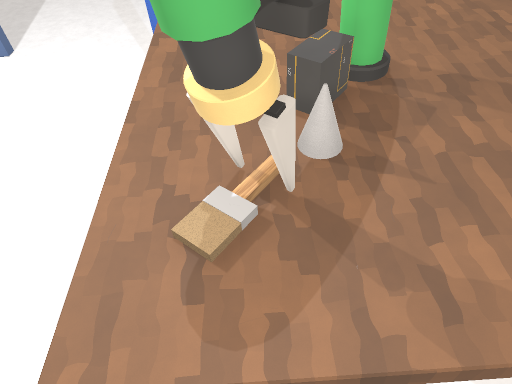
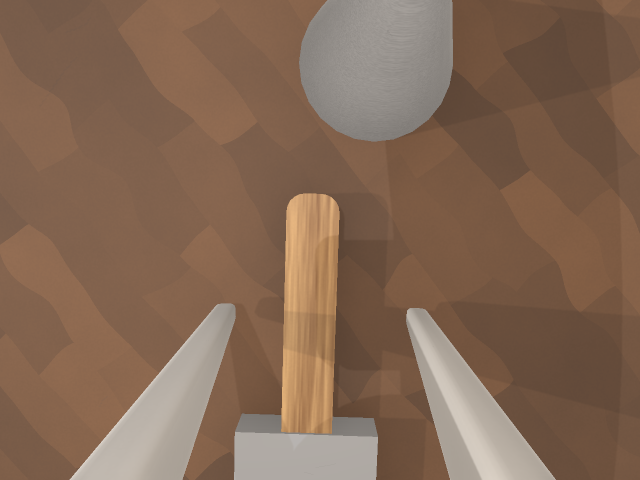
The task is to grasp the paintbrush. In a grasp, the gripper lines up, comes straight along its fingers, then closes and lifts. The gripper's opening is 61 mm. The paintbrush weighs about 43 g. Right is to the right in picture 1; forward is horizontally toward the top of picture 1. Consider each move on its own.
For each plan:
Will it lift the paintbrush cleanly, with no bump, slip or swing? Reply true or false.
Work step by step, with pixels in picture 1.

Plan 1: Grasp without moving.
Open fingertips: (243, 166) and (288, 187)
Their height above the table: 8 mm
Way in: clear.
The fingers overlap it by 5 mm from their tips.
Width at the pads: 17 mm
Once gripped, the pads press on it head-on.
Weight: about 43 g
Center of mass: (233, 204)
The pads can hold that.
Answer: true

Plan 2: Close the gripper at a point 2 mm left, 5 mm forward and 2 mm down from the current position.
Open fingertips: (242, 164) and (286, 185)
Their height above the table: 6 mm
Way in: clear.
The fingers overlap it by 8 mm from their tips.
Width at the pads: 17 mm
Once gripped, the pads press on it head-on.
Weight: about 43 g
Center of mass: (233, 204)
The pads can hold that.
Answer: true

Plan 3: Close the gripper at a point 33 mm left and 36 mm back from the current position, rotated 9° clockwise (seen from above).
Open fingertips: (214, 188) and (254, 217)
Their height above the table: 8 mm
Way in: clear.
The fingers overlap it by 6 mm from their tips.
Width at the pads: 51 mm
Once gripped, the pads press on it about 10° from head-on.
Weight: about 43 g
Center of mass: (233, 204)
The pads can hold that.
Answer: true

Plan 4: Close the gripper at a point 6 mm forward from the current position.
Open fingertips: (243, 162) and (288, 183)
Their height above the table: 8 mm
Way in: clear.
The fingers overlap it by 5 mm from their tips.
Width at the pads: 17 mm
Once gripped, the pads press on it head-on.
Weight: about 43 g
Center of mass: (233, 204)
The pads can hold that.
Answer: true

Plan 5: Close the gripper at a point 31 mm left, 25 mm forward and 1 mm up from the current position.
Open fingertips: (217, 152) and (259, 171)
Their height above the table: 9 mm
Way in: a finger hits the paintbrush at (258, 172).
Answer: false

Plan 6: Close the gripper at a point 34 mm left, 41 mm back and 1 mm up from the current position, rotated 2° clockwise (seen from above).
Open fingertips: (210, 192) and (255, 219)
Their height above the table: 8 mm
Way in: clear.
The fingers overlap it by 6 mm from their tips.
Width at the pads: 50 mm
Once gripped, the pads press on it head-on.
Weight: about 43 g
Center of mass: (233, 204)
The pads can hold that.
Answer: true
